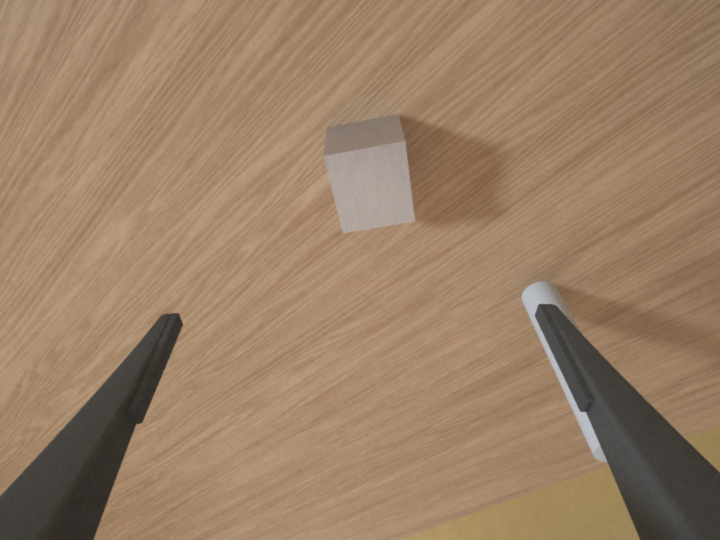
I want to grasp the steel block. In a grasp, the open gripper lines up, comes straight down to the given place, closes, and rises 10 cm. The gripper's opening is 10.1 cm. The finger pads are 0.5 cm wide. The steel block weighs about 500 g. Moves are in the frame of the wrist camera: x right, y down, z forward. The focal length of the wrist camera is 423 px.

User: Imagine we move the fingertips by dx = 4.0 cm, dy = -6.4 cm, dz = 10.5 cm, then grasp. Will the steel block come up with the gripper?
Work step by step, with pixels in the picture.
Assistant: Open fingertips: (340, 175) and (529, 171)
Their height above the table: 1.9 cm
Way in: a finger hits the steel block at (337, 195).
Answer: No

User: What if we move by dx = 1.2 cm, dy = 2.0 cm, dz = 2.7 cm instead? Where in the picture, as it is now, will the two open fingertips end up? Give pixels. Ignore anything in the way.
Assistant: (249, 367) and (539, 359)

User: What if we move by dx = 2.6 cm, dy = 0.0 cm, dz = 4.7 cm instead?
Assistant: (296, 304) and (551, 298)

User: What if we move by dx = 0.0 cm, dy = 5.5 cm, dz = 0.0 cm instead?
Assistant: (181, 509) and (535, 500)

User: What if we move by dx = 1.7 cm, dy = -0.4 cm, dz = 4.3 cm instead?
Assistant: (273, 294) and (534, 287)
